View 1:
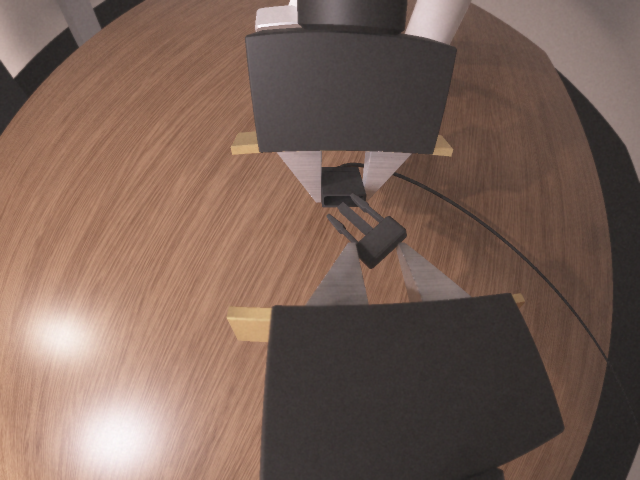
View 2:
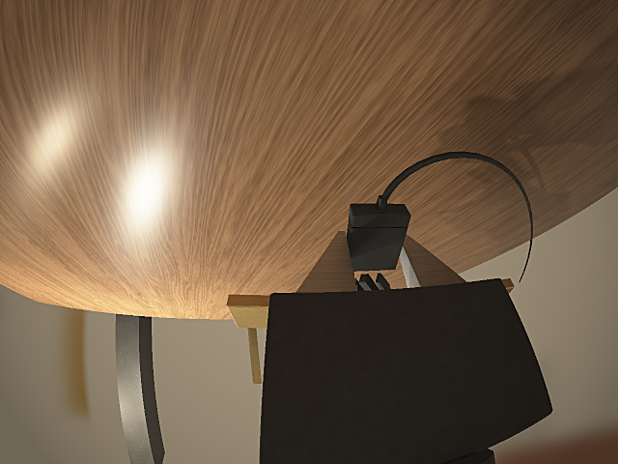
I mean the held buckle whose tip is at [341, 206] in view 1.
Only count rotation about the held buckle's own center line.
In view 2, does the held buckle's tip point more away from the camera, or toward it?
Toward
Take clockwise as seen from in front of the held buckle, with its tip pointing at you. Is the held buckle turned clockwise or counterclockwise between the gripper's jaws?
Clockwise
